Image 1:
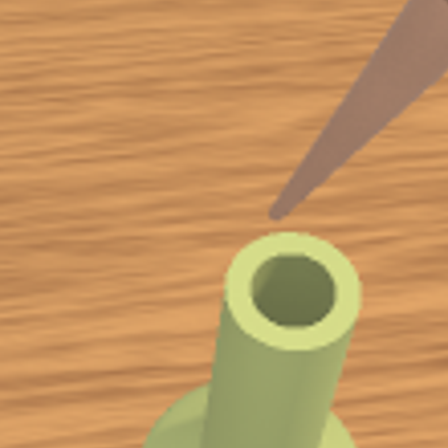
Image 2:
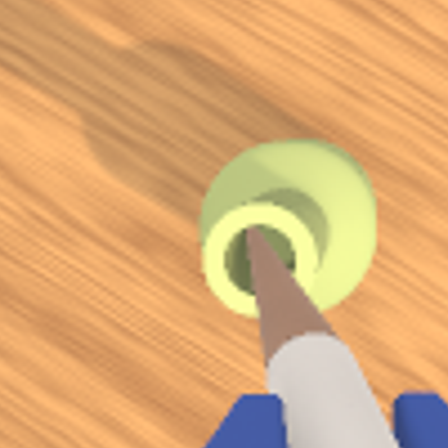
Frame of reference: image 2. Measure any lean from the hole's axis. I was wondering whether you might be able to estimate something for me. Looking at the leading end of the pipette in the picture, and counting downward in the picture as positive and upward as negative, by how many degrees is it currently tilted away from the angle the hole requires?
-13°

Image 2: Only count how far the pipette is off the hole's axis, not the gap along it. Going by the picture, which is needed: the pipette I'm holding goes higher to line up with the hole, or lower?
lower

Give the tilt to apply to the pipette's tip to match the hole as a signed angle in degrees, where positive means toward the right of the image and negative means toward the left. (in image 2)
+13°
